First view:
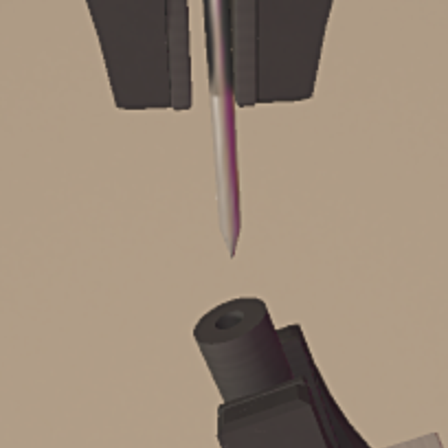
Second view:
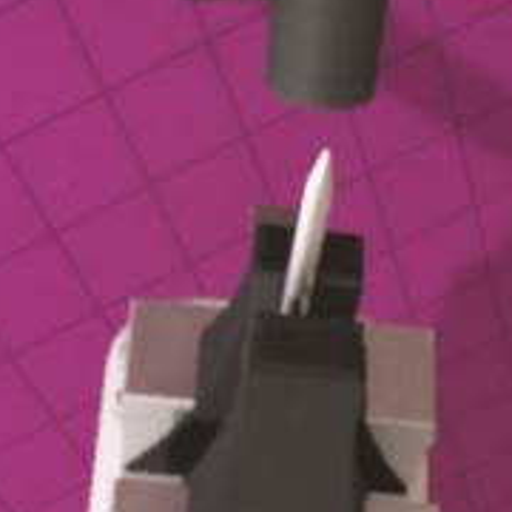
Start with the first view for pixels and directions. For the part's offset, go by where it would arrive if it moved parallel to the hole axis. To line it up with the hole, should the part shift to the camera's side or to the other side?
the camera's side
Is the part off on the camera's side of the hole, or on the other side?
the other side
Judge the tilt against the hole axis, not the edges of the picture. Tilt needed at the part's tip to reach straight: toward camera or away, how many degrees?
Toward, 5°
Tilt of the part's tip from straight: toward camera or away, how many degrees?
Away, 5°
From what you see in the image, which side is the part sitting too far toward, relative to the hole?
The right
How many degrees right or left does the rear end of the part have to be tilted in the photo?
16° left.
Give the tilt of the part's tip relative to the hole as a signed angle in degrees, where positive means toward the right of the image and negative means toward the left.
-16°
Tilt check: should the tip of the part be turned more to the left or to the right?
right
